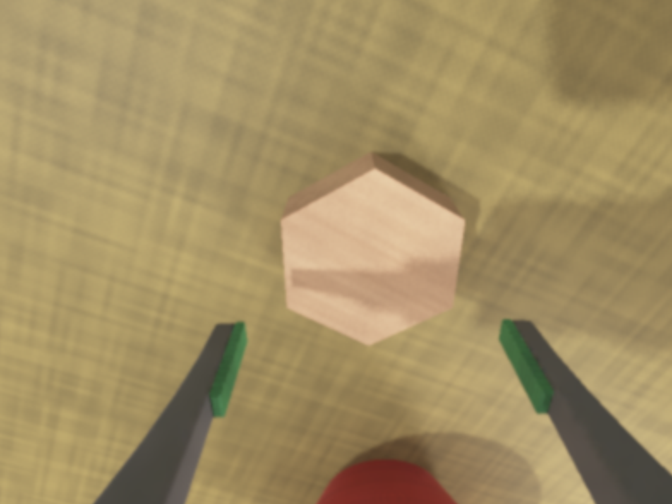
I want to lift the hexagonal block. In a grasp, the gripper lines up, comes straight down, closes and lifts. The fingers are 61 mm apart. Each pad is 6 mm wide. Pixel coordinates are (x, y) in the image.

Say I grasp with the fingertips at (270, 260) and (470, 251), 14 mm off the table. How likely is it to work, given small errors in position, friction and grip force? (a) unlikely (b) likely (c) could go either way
b
